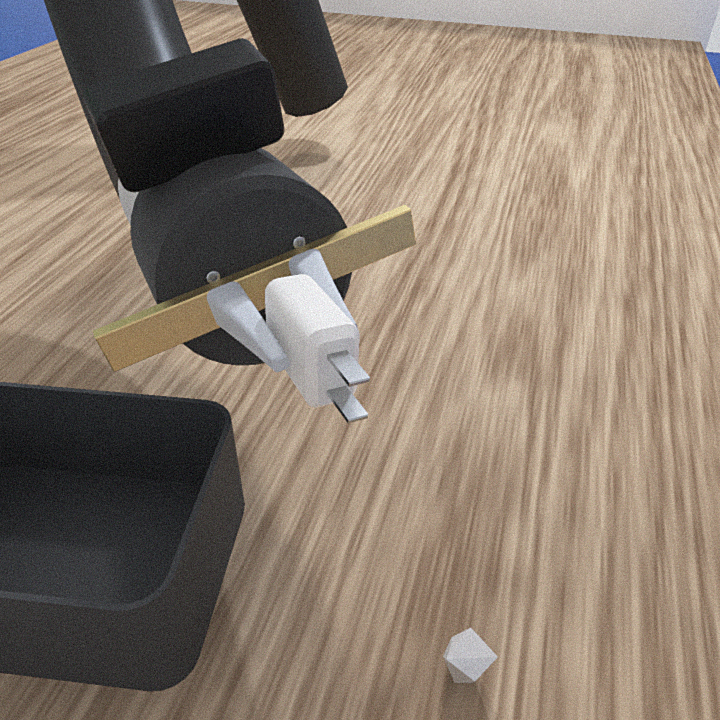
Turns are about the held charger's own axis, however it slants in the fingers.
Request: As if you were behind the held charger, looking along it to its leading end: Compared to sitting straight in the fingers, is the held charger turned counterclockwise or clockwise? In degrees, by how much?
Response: counterclockwise, 14°
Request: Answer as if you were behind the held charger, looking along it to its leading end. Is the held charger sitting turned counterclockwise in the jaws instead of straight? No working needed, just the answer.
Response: yes
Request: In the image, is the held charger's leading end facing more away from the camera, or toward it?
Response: toward
